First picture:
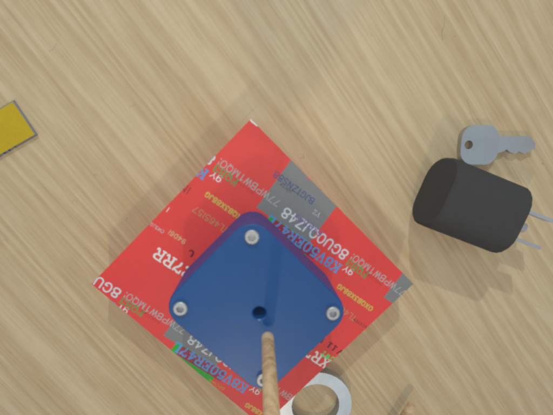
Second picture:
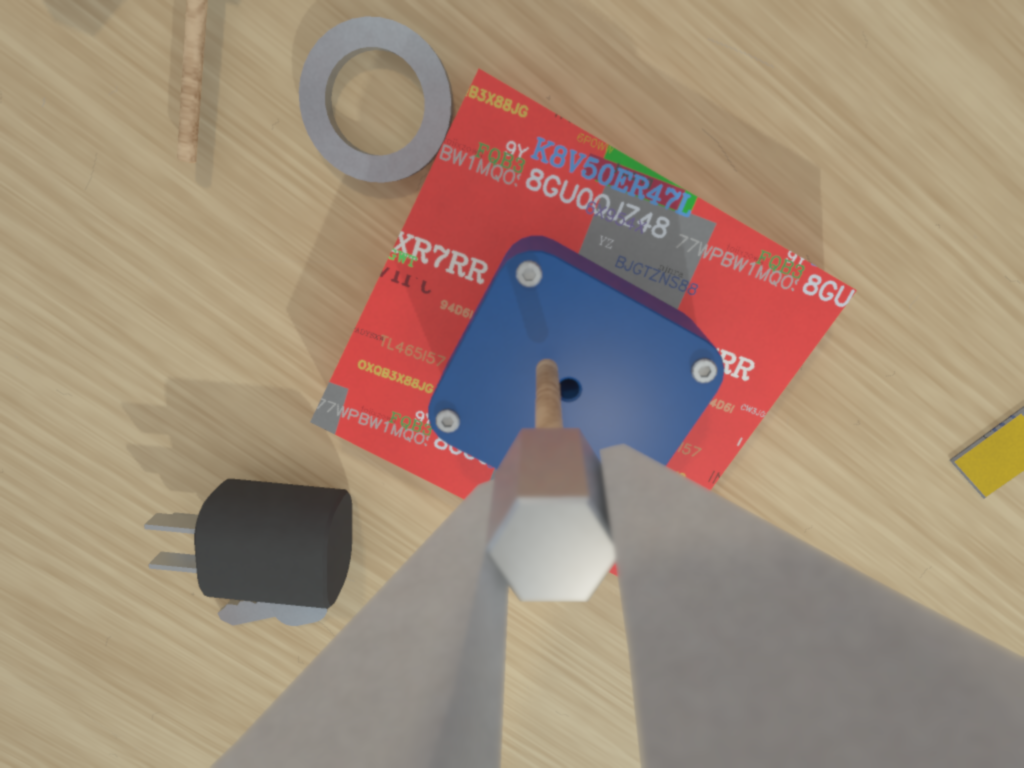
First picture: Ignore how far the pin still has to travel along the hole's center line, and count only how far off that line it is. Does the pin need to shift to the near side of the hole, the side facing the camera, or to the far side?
near

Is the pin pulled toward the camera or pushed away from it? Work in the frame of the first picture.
pushed

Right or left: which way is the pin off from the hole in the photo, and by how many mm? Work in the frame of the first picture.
Right, 2 mm
